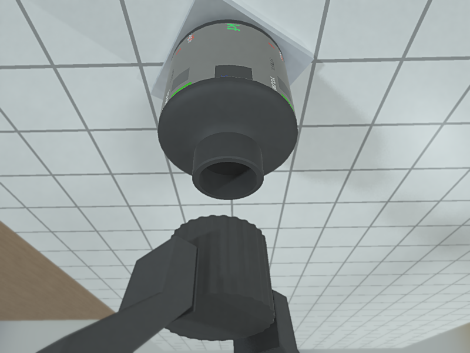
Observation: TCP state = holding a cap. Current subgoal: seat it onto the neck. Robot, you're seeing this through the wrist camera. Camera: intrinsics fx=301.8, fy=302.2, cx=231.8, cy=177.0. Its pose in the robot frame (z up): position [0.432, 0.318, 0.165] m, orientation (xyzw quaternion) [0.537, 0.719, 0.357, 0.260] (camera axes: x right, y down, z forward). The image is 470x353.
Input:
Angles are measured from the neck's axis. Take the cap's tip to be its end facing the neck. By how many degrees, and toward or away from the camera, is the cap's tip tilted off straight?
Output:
9.5 degrees, away from the camera.
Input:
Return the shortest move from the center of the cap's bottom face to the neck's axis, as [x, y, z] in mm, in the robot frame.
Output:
[-4.4, 2.7, 0.0]
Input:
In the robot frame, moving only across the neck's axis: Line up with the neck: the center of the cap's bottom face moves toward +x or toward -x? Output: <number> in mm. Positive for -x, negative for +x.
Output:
4
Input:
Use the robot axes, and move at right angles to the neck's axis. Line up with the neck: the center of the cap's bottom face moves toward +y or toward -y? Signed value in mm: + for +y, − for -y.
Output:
3
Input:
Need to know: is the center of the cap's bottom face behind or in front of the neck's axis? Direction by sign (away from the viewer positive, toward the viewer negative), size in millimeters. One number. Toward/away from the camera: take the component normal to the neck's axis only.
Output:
4
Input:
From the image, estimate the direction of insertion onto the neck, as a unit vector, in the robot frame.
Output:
[0.00, 0.00, -1.00]
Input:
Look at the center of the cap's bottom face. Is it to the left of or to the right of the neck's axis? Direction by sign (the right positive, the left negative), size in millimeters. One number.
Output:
-4
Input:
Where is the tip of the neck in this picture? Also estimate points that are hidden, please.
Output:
[227, 181]
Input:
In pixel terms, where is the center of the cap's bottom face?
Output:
[218, 245]
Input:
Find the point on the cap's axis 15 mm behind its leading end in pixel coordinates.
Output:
[217, 281]
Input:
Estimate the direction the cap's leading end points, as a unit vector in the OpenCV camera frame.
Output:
[-0.02, -0.68, 0.73]
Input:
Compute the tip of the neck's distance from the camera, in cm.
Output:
13.4 cm
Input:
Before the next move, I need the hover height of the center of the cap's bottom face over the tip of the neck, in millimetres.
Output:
29 mm
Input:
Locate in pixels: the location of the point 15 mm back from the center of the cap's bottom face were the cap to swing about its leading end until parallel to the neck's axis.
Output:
[217, 284]
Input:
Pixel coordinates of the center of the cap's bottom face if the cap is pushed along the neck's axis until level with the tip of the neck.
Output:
[219, 185]
